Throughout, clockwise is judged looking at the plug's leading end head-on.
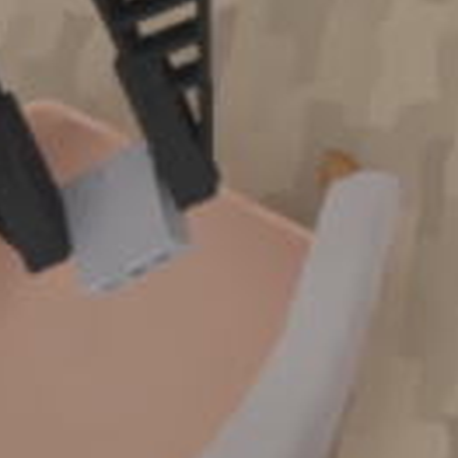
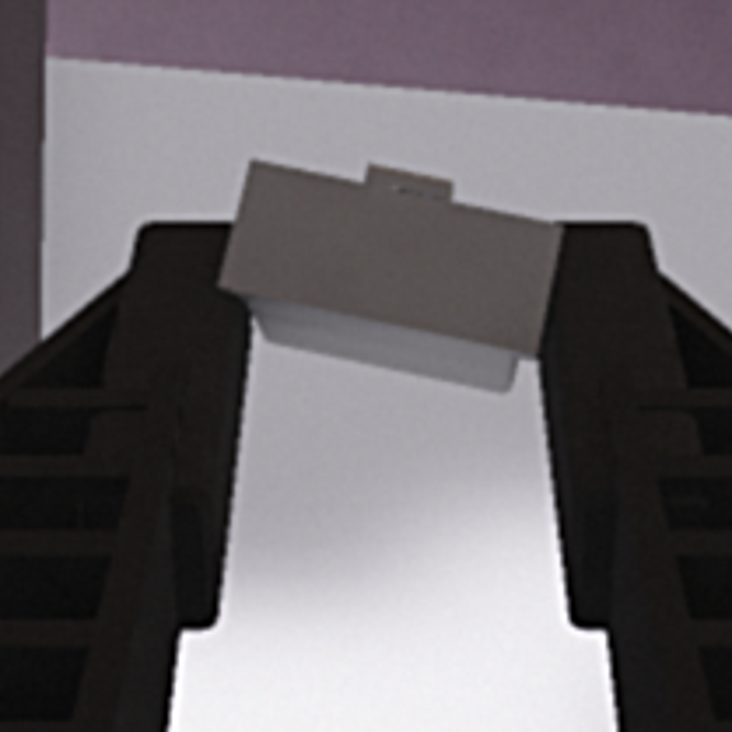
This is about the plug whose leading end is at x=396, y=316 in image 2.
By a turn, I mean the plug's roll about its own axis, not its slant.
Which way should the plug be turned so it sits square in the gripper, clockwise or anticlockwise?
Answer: Clockwise
